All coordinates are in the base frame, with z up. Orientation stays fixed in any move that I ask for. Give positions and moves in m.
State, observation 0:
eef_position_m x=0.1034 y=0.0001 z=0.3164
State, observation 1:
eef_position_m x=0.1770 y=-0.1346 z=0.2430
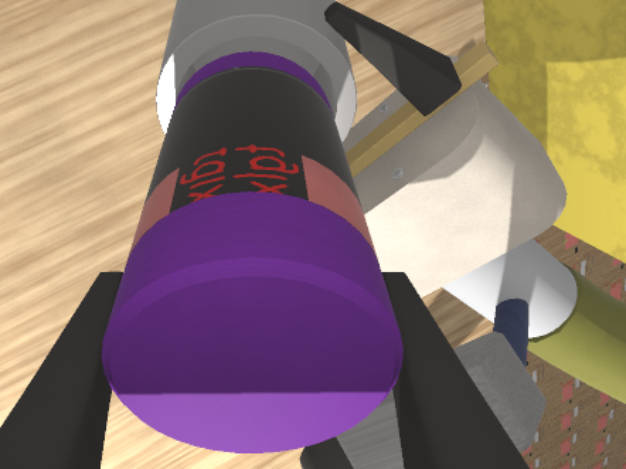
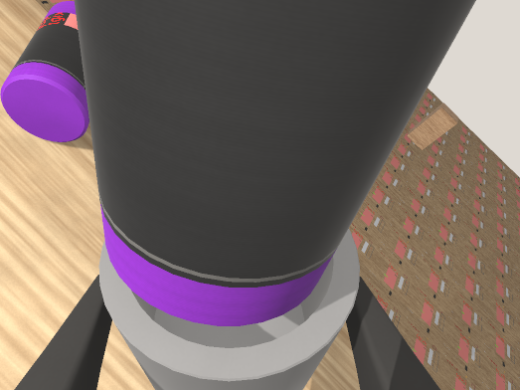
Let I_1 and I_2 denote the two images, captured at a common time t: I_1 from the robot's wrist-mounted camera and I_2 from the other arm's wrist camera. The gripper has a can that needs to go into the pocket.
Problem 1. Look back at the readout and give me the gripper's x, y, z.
x=0.1770 y=-0.1346 z=0.2430
